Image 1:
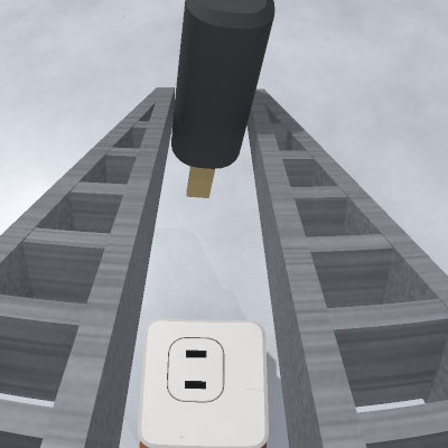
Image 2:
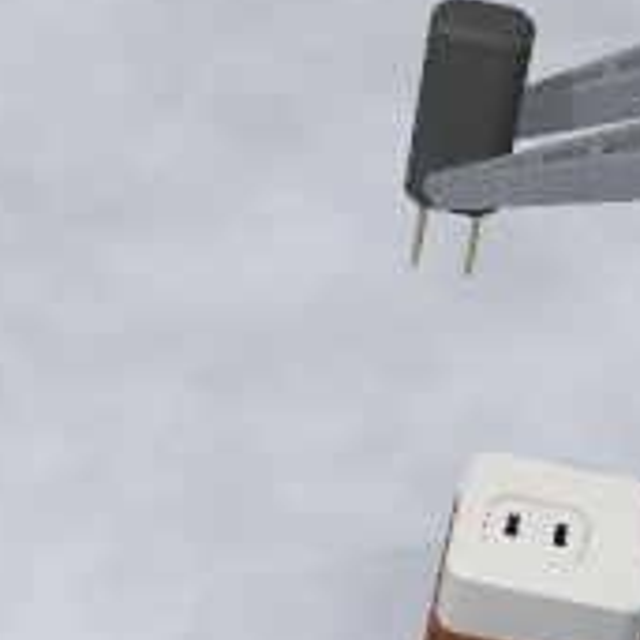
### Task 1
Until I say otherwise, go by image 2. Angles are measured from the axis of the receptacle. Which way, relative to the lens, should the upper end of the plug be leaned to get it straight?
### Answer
Toward the lens

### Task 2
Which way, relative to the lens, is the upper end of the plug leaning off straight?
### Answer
Away from the lens

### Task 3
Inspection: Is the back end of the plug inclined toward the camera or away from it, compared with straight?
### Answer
The back end is inclined 6° away from the camera.

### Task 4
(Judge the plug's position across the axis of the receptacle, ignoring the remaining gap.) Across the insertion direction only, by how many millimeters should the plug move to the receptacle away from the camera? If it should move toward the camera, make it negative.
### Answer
-1 mm

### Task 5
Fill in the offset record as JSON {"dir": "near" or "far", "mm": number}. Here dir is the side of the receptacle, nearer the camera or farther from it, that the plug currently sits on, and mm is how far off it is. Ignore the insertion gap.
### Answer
{"dir": "far", "mm": 1}

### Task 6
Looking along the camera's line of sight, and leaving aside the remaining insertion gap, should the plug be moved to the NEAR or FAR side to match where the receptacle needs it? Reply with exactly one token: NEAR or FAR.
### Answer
NEAR

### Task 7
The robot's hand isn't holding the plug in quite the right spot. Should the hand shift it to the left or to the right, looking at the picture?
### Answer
It should shift it to the right.

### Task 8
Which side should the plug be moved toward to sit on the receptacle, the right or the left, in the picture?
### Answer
right
